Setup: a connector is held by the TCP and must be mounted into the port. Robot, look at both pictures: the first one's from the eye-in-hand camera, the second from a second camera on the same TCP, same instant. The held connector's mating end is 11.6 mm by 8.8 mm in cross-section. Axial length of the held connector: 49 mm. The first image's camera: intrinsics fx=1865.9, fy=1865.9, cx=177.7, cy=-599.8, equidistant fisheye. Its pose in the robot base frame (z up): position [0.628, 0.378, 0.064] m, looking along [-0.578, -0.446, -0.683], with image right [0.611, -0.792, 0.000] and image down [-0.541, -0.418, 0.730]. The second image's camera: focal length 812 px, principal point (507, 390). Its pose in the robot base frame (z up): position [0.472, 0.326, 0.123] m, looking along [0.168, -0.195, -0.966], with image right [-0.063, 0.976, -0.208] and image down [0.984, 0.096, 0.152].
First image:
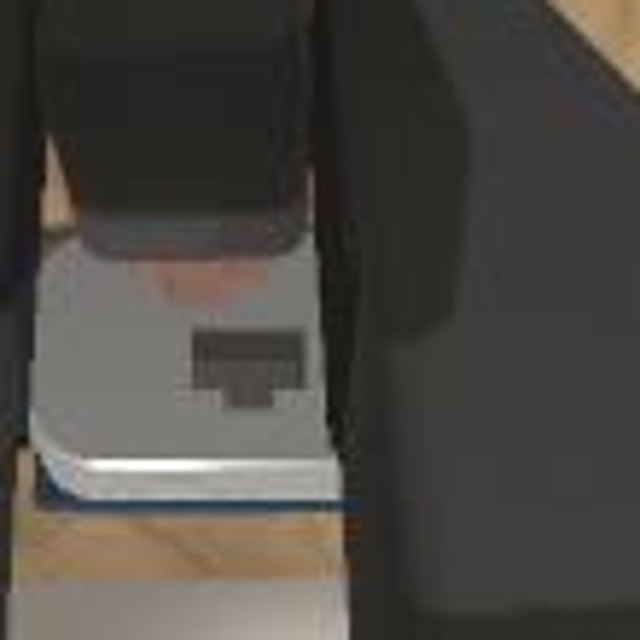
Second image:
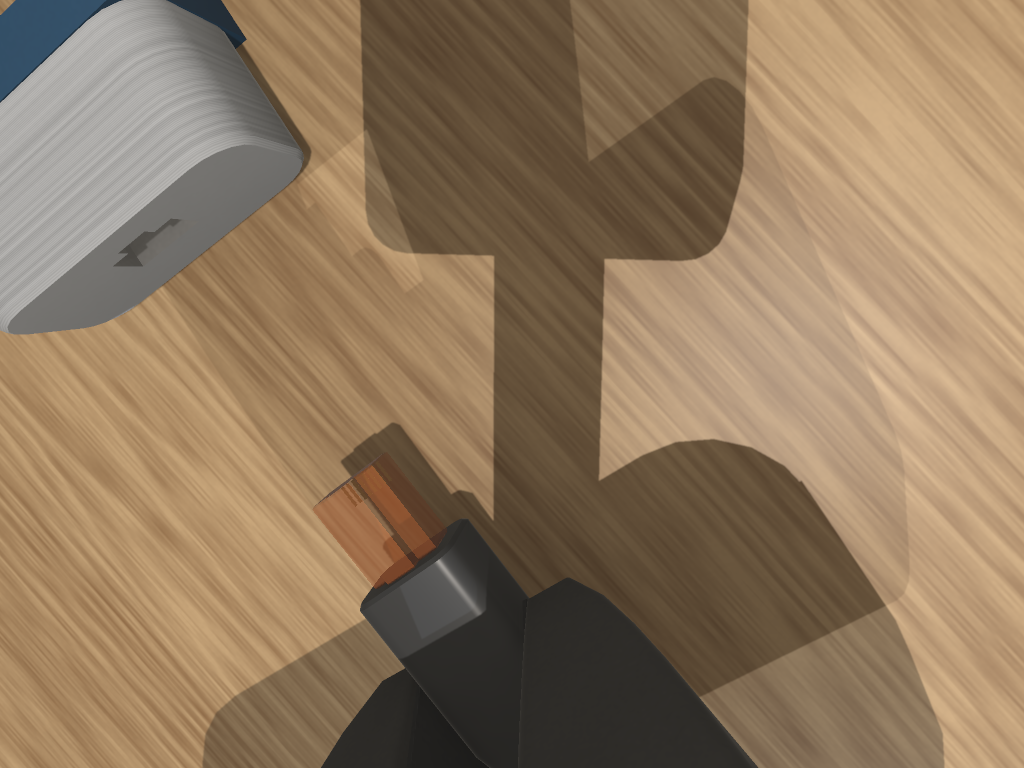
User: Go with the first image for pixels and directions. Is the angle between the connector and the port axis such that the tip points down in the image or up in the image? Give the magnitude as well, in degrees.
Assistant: Down, 4.3°
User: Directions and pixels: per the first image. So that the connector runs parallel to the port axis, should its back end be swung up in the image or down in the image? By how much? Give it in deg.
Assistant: Down, 4.3°
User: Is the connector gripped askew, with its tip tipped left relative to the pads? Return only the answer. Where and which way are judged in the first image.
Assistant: No
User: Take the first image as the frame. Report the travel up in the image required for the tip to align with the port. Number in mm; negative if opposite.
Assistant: 0.8
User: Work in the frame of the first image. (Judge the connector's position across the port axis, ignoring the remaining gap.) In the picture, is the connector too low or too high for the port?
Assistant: It's too low in the picture.
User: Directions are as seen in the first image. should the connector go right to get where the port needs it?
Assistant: yes
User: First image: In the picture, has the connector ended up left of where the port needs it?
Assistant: Yes
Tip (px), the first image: (200, 247)
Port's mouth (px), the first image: (248, 359)
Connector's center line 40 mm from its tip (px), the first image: (175, 30)
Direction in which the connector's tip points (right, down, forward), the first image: [0.05, 0.74, 0.68]
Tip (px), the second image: (349, 479)
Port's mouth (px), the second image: (156, 243)
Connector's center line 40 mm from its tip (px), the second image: (516, 691)
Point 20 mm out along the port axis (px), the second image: (231, 358)
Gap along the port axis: 44.3 mm
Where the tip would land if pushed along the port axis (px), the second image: (179, 221)
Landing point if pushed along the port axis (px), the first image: (196, 366)
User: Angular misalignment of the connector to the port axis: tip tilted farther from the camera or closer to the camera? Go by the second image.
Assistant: Closer
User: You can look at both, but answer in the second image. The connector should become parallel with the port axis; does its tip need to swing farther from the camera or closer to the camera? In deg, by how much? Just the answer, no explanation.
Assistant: Farther, 2.4°
